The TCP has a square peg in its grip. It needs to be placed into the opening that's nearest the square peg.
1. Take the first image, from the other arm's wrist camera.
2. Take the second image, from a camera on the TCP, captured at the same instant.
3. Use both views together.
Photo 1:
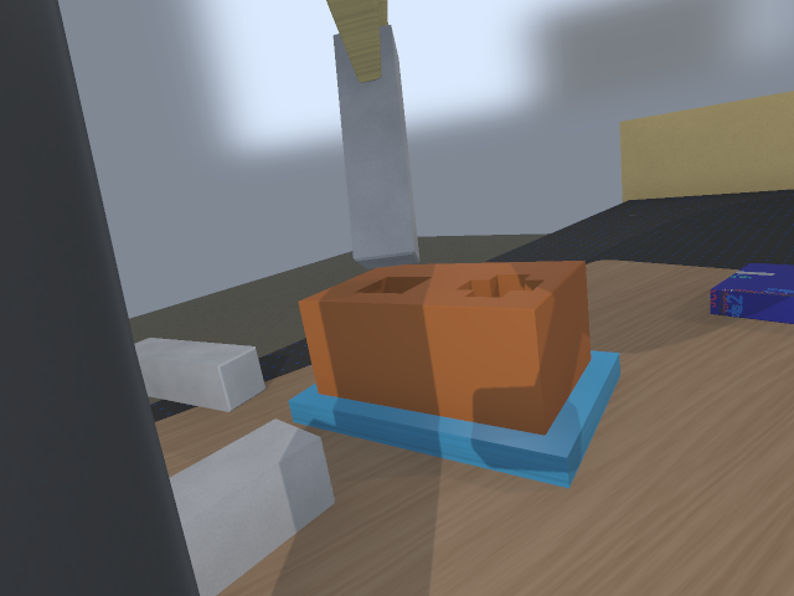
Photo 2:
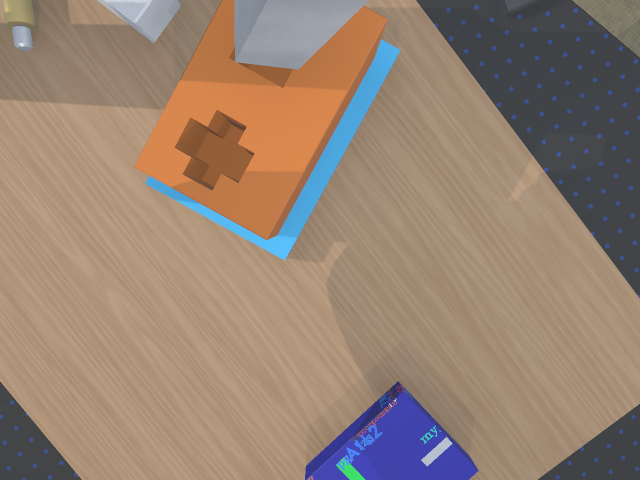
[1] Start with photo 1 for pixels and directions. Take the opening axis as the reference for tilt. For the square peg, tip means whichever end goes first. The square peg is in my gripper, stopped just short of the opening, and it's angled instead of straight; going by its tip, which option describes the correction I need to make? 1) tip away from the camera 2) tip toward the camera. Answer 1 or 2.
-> 1

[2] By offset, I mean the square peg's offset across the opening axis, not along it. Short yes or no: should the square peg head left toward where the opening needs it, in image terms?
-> No

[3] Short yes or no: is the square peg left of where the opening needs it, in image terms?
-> Yes

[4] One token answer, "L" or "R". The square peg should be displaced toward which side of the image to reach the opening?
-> R

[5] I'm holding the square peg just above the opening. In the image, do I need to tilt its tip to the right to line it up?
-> Yes

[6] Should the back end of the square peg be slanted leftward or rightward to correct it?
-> It should be slanted leftward.
